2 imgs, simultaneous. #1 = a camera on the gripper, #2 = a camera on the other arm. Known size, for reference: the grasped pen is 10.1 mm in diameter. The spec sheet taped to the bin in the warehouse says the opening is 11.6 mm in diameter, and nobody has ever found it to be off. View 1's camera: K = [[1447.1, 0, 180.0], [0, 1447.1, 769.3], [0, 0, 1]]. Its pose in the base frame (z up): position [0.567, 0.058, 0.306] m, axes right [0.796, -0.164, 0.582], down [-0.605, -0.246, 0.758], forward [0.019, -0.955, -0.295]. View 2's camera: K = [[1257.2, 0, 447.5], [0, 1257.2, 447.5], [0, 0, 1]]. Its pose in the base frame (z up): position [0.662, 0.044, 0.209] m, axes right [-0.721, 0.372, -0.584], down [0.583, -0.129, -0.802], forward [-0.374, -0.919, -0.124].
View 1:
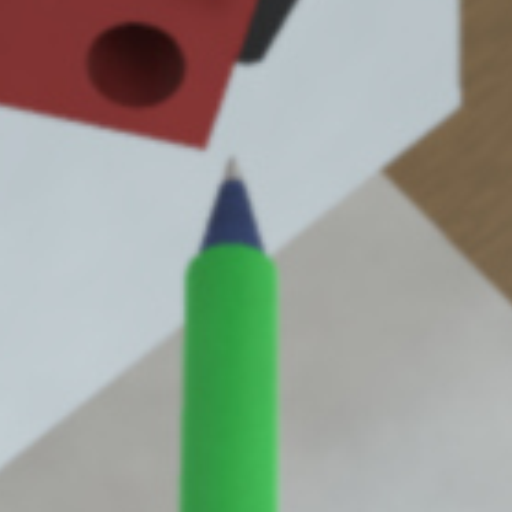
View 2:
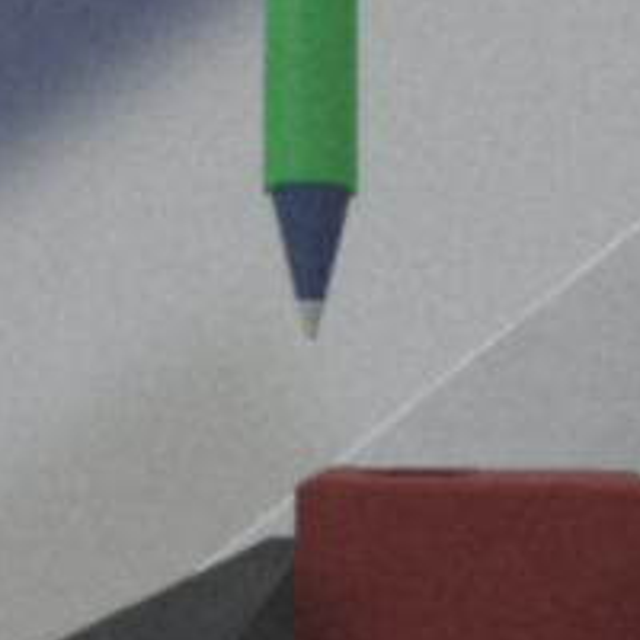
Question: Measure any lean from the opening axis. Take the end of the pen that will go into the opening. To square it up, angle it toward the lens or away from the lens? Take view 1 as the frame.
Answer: Away from the lens
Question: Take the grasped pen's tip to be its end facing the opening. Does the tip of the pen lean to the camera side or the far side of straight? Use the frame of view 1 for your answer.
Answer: It leans to the camera side, by 5.4°.
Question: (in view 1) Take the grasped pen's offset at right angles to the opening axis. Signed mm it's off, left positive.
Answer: -11.3 mm
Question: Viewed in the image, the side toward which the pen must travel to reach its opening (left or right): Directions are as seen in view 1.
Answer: Left
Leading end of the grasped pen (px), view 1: (232,160)
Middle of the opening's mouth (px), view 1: (135,66)
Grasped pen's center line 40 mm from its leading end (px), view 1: (228,471)
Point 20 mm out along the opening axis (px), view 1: (130,194)
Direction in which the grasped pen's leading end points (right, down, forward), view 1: [0.02, -0.94, 0.33]
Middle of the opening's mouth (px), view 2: (416,473)
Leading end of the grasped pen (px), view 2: (310,339)
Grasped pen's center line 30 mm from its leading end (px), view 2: (311,58)
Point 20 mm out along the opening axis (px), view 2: (417,285)
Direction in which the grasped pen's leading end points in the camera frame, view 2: [0.00, 1.00, -0.04]
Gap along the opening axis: 14.1 mm
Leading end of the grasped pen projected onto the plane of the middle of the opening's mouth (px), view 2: (310,473)
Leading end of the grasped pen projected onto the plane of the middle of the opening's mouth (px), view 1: (233,71)
